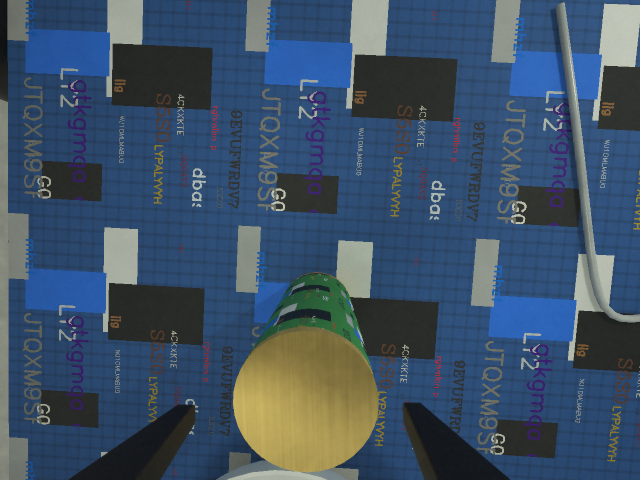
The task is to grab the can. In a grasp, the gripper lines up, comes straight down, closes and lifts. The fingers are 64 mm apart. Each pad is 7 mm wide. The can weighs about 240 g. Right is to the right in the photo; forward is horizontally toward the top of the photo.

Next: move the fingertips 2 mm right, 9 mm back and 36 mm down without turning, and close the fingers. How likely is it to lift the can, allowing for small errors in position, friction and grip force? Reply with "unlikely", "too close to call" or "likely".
likely

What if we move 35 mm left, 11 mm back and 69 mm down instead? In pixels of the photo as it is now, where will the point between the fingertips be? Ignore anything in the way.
(243, 355)

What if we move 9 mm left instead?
(269, 411)

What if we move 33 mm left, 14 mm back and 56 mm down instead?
(241, 371)
